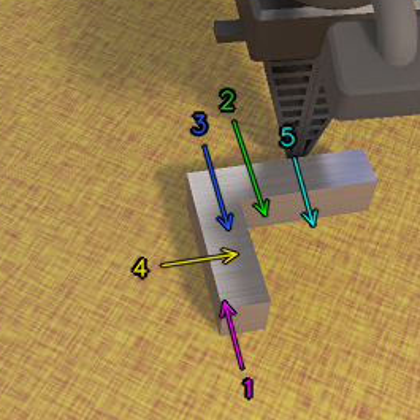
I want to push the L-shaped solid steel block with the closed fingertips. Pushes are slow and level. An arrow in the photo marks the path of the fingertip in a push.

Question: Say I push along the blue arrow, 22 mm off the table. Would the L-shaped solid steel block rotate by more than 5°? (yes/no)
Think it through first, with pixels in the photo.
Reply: The push goes from (204, 146) to (228, 228).
In the photo, it goes mostly down.
The center of mass is at (261, 219). Projected to the push's height, it's at (262, 209).
The push's line passes left of the center of mass.
Pushing down, left of the center of mass, turns it counterclockwise.
Answer: yes
